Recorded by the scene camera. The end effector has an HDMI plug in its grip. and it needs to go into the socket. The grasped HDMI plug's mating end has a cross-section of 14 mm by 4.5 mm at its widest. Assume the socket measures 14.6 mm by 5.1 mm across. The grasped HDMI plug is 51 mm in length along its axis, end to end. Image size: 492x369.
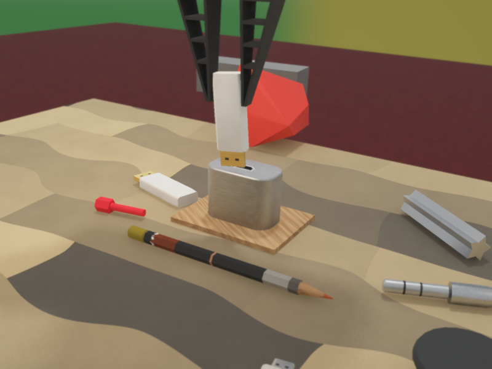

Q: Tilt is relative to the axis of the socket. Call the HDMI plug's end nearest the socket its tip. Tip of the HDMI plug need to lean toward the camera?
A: No
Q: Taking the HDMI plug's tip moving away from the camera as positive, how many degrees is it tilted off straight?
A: -3°
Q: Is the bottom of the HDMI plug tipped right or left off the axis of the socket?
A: right
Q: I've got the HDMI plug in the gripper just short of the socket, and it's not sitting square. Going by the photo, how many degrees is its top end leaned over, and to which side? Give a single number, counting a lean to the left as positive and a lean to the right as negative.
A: 5°
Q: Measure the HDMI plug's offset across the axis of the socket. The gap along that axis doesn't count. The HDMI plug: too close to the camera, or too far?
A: Too close
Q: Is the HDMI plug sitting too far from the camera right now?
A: No
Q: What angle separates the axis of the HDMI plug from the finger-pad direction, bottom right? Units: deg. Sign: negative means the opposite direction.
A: +5
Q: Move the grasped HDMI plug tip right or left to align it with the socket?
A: right
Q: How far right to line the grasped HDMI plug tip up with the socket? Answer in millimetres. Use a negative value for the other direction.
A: +4
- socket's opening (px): (241, 166)
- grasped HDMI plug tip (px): (234, 165)
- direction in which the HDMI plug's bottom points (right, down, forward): [0.05, 0.93, 0.35]
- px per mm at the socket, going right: 1.8
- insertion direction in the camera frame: [-0.03, 0.92, 0.40]
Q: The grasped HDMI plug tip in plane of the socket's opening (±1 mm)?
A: no
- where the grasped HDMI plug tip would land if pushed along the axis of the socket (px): (233, 172)
